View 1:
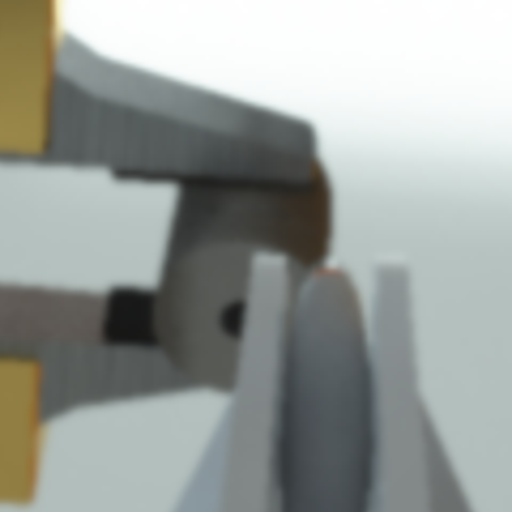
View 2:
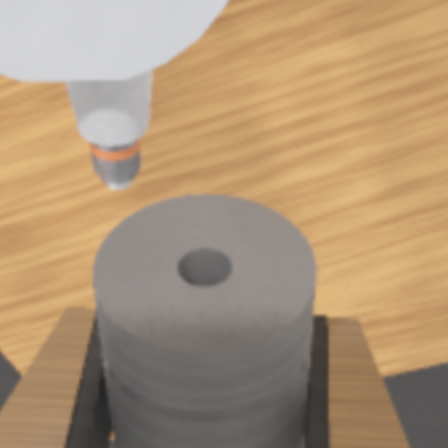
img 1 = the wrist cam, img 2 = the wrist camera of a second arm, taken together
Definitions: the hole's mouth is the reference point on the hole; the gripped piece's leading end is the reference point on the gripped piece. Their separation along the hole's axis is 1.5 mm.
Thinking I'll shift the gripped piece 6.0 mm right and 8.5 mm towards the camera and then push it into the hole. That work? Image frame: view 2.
Yes. It's already straight, so go ahead.
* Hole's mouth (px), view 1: (241, 320)
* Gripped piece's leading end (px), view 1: (330, 267)
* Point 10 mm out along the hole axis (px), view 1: (234, 380)
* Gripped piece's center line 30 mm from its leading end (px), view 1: (325, 472)
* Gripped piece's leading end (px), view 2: (118, 181)
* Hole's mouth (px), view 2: (204, 267)
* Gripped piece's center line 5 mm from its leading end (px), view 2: (113, 128)
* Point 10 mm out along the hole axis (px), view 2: (201, 158)
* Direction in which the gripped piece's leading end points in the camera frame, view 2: [0.00, 0.71, 0.71]
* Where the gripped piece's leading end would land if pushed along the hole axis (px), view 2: (120, 195)
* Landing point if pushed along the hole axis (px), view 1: (330, 259)
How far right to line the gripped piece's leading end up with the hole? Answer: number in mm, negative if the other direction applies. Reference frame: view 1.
-7.7
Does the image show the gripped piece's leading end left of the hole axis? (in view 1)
No
